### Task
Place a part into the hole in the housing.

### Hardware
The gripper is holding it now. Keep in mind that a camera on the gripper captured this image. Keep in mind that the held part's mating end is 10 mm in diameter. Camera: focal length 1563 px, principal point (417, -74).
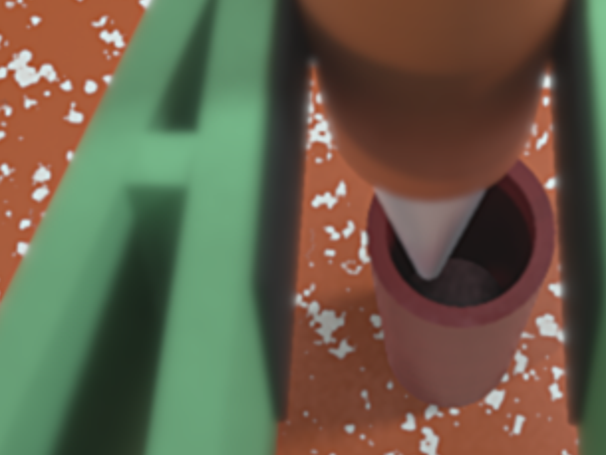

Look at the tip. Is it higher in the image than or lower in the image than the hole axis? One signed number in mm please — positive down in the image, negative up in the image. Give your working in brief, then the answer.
Tip at (428, 267), hole at (460, 230)
Gap along the axis ≈ 6.0 mm
Pushed straight in, it lands at (428, 279)
Its miss has a component of 48.3 px down in the image
Scale that way ≈ 11.15 px/mm
Offset = 48.3 / 11.15 = 4.3 mm
Final answer: 4.3
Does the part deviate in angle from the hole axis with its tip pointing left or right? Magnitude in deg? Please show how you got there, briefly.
Tip at (428, 267)
50 mm back along its center line: (430, 108)
If it were straight, that would be at (430, 109)
The difference has a component of 0.1 px right
At about 17.72 px/mm, that's 0.1 / 17.72 = 0.0 mm
Its top leans asin(0.0 / 50) = 0° that way
Final answer: 0°
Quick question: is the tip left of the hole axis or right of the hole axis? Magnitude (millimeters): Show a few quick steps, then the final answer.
Tip at (428, 267), hole at (460, 230)
Gap along the axis ≈ 6.0 mm
Pushed straight in, it lands at (428, 279)
Its miss has a component of 32.4 px left
Scale that way ≈ 11.1 px/mm
Offset = 32.4 / 11.1 = 2.9 mm
Final answer: left, 2.9 mm
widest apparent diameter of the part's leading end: 23 px
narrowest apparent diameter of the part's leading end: 23 px
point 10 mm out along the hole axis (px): (463, 207)
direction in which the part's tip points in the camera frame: [0.01, 0.38, 0.92]
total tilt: 0°
